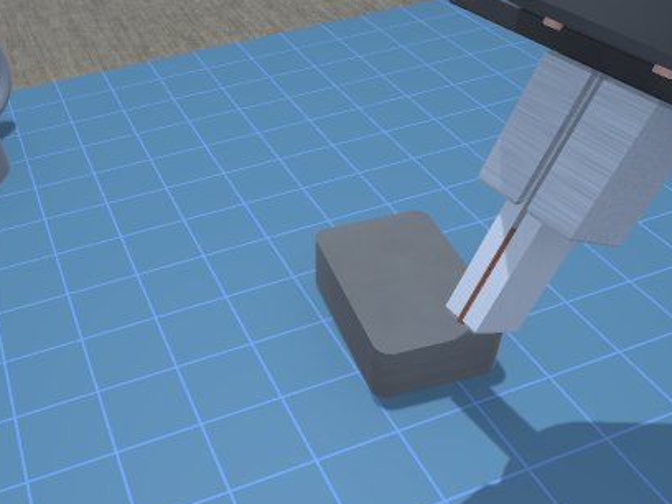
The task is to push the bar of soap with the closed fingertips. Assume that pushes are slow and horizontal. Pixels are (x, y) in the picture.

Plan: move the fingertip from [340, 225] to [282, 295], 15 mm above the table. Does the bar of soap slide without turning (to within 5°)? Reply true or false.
false

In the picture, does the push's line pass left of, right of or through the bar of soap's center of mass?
Left of it

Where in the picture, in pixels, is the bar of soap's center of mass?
[401, 297]

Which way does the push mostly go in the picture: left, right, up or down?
down
